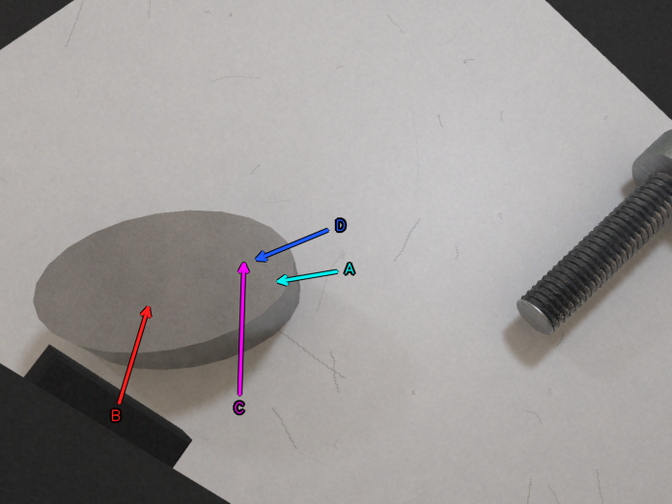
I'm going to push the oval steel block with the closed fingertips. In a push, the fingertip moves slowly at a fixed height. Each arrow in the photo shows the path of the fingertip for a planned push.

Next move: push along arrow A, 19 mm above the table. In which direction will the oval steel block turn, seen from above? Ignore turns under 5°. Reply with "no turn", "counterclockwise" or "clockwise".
no turn
